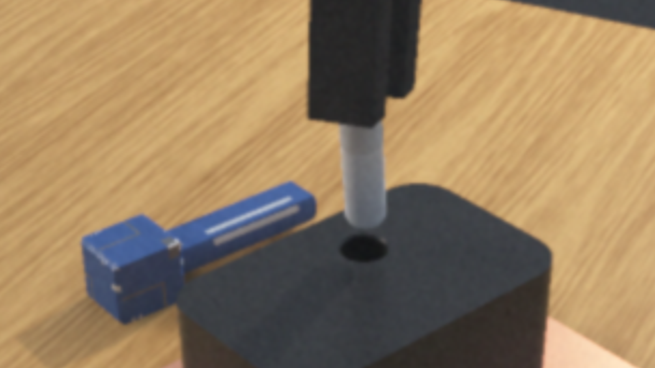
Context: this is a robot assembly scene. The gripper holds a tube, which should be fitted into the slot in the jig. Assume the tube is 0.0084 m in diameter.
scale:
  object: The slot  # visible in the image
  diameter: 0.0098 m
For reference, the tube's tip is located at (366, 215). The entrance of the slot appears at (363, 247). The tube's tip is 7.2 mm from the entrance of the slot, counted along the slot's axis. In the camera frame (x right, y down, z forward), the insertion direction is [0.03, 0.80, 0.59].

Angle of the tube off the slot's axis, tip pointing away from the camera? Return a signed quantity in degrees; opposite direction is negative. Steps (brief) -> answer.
If it were straight, the tube would be seen about 58° from end-on
It's seen about 47° from end-on
Its top leans 58 - 47 = 11° toward the camera, so its tip points away from the camera
Answer: +11
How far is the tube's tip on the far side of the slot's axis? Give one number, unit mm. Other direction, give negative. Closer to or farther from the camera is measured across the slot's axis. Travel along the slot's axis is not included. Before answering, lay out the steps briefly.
Tip at (366, 215), slot at (363, 247)
Gap along the axis ≈ 7.2 mm
Pushed straight in, it lands at (365, 245)
Its miss has a component of 2.2 px away from the camera
Scale that way ≈ 2.65 px/mm
Offset = 2.2 / 2.65 = 0.8 mm
Answer: +0.8
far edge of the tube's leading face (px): (365, 203)
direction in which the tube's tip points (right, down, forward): [0.09, 0.67, 0.73]
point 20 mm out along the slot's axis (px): (364, 162)
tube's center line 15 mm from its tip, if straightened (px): (366, 151)
